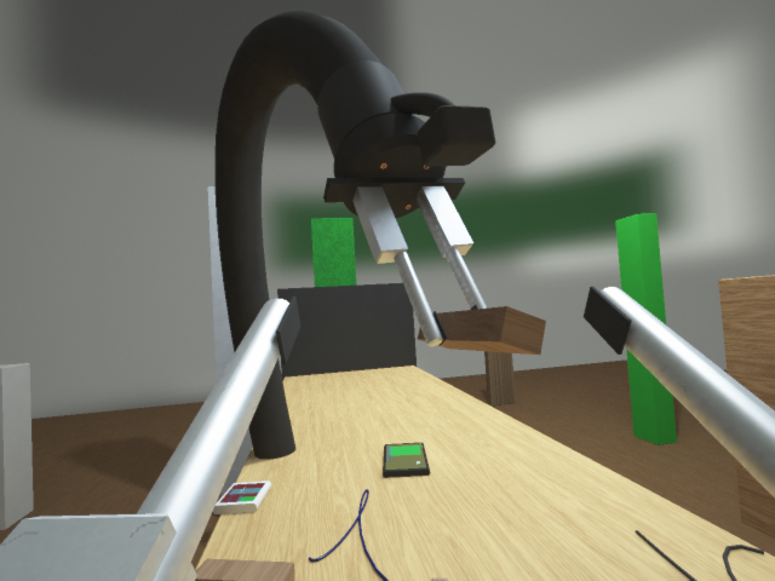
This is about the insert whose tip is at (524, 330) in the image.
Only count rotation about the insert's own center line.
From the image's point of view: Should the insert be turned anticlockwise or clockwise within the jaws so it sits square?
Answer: Anticlockwise
